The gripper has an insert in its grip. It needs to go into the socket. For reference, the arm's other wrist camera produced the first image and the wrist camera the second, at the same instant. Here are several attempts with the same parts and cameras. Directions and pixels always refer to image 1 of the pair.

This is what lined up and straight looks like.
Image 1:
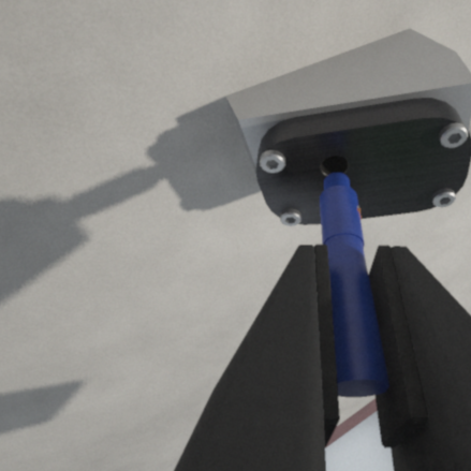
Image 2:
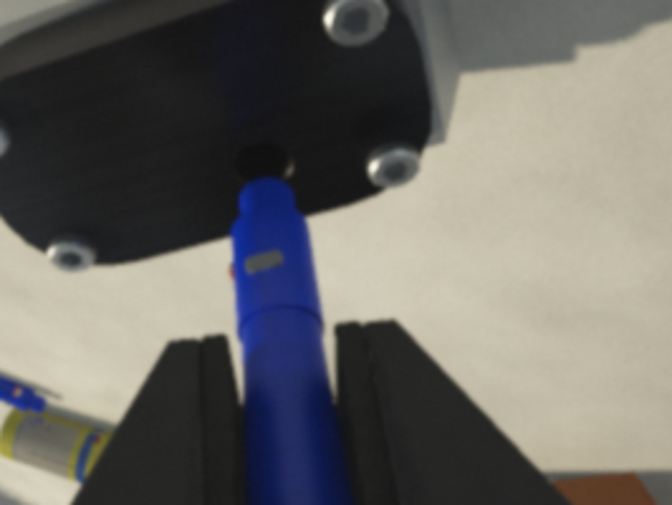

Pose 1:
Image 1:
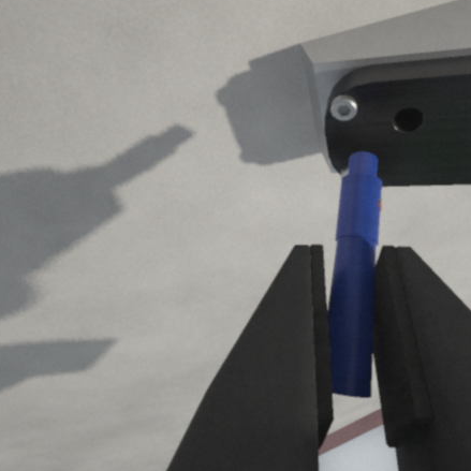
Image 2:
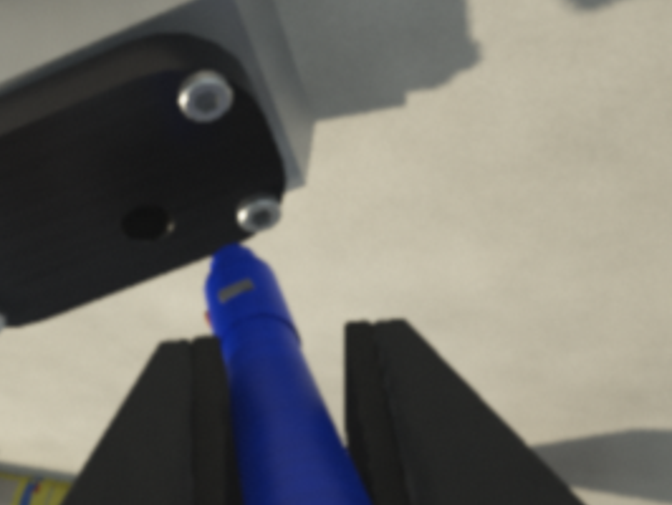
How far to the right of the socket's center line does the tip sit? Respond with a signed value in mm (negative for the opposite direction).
-9.9

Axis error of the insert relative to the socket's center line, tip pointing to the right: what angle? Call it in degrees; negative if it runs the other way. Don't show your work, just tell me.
+4.4

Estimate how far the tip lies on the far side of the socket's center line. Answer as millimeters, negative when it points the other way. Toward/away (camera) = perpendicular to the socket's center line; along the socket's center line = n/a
+0.1

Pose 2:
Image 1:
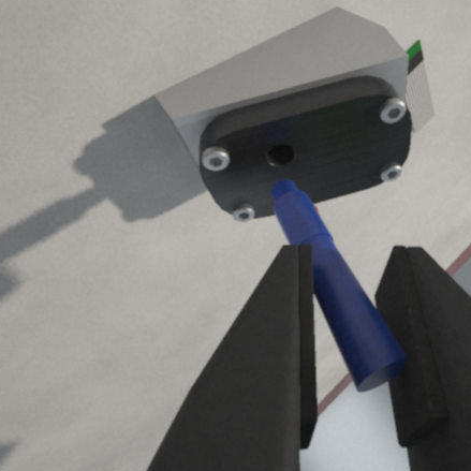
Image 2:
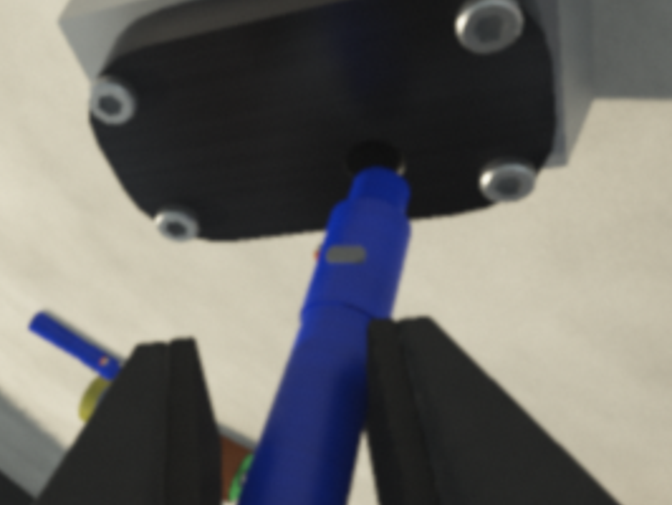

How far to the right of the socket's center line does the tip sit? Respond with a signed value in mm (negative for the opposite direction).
-1.5

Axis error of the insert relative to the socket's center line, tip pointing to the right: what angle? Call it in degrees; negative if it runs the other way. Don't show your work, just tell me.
-11.0

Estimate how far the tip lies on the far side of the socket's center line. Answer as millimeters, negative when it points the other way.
+3.1

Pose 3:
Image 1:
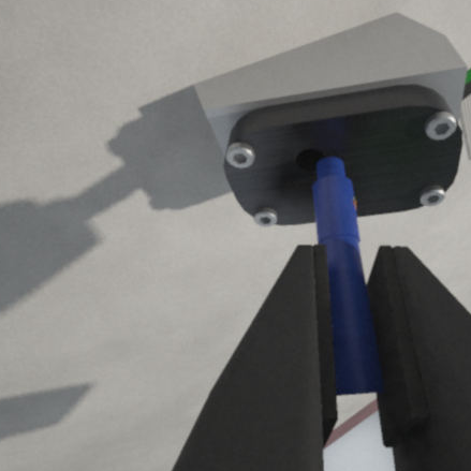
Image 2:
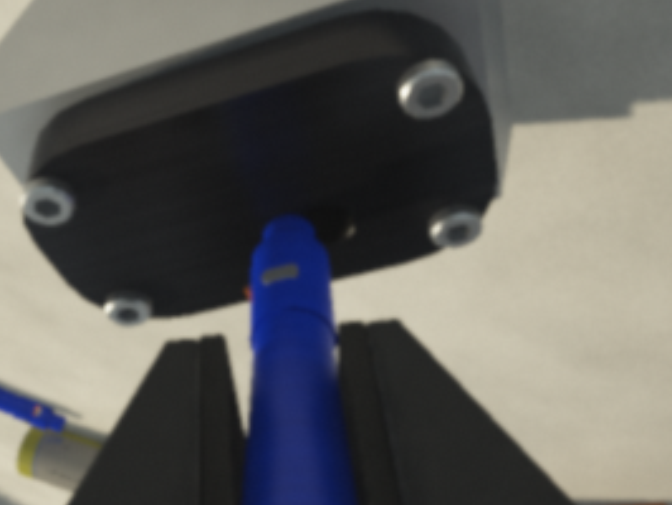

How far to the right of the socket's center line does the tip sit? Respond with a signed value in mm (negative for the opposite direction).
+4.2

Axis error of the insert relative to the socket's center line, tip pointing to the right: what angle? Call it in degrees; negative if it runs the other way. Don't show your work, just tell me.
-1.6

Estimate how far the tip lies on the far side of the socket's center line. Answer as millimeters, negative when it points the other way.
+0.6

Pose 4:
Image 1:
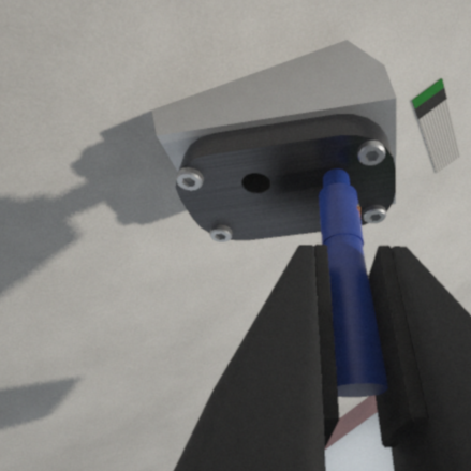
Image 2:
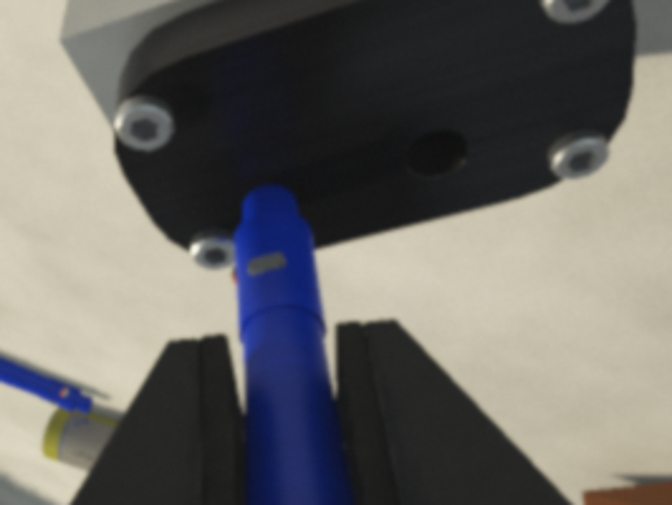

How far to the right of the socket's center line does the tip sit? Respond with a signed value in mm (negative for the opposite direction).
+18.6

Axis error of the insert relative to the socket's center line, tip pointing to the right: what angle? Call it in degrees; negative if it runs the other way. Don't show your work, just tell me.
-0.3

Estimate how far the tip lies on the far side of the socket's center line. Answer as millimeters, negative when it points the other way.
-3.2

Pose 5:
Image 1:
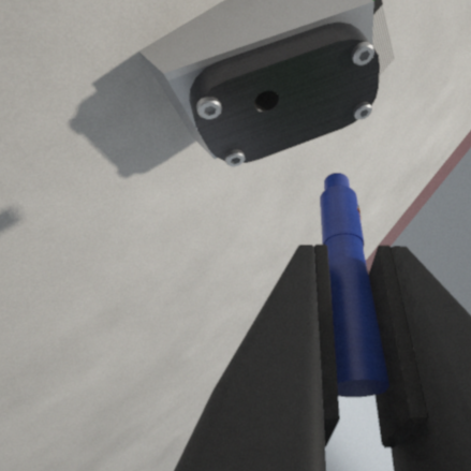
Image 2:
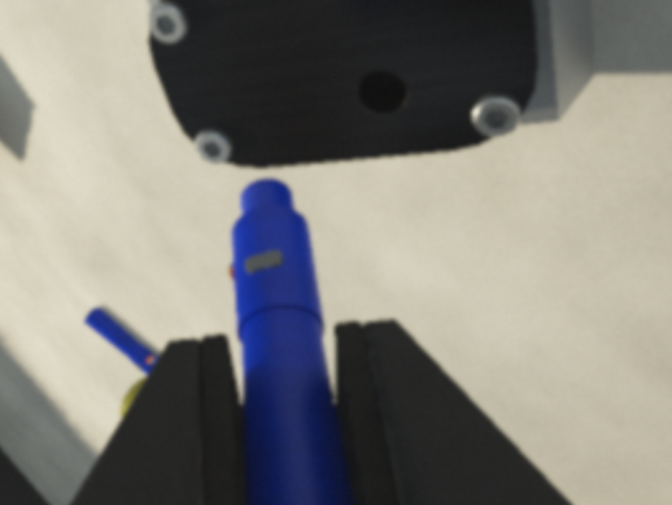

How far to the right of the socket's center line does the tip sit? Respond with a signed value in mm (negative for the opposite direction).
+7.1

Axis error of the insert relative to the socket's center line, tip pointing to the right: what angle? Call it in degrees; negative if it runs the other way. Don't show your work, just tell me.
+15.0

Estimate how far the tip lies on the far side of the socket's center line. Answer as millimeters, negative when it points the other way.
+4.9
